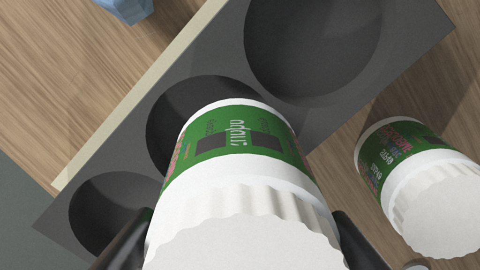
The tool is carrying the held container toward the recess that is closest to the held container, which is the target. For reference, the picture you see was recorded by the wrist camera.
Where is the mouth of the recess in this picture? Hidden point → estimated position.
(212, 140)
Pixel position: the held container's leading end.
(237, 154)
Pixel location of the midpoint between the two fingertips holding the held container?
(241, 225)
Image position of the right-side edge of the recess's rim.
(278, 148)
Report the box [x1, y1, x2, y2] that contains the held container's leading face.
[180, 101, 292, 201]
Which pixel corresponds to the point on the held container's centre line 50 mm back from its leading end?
(241, 224)
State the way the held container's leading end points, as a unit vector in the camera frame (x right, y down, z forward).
[-0.03, -0.41, 0.91]
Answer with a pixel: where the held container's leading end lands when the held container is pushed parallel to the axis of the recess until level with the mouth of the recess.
(237, 146)
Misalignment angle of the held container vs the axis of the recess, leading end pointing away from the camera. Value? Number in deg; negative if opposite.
0
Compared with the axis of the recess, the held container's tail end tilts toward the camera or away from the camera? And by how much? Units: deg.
0°
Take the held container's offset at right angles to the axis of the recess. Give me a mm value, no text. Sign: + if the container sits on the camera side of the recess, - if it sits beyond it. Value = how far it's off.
-1
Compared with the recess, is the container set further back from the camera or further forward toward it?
Further back
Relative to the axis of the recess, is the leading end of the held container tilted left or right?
Left
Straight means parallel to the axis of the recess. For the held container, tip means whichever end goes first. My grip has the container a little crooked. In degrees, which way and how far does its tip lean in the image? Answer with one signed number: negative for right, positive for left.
2°
